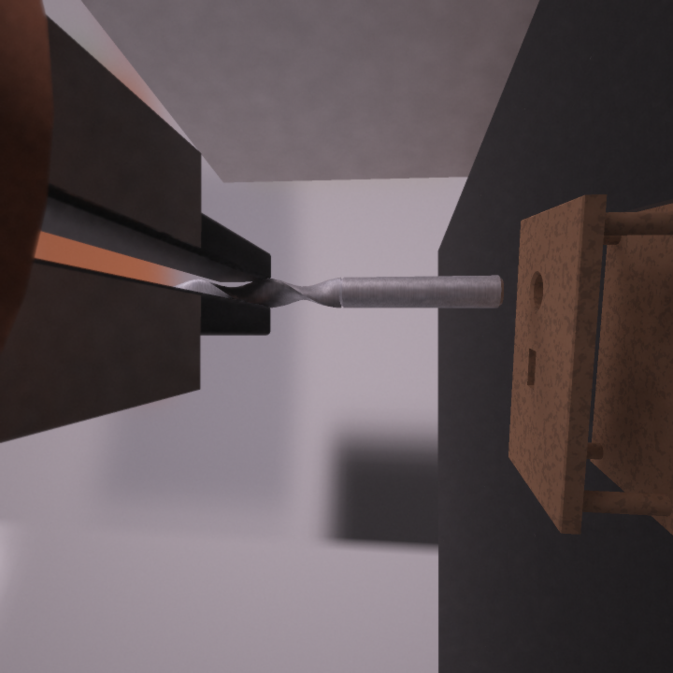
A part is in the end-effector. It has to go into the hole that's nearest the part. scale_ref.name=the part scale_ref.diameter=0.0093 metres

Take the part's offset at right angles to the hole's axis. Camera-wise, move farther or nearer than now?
Nearer
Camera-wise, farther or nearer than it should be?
Farther
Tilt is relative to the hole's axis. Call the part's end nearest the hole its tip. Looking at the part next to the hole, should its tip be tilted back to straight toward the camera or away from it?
Its tip should be tilted back away from the camera.
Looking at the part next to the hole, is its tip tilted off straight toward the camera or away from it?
Its tip is tilted off toward the camera.
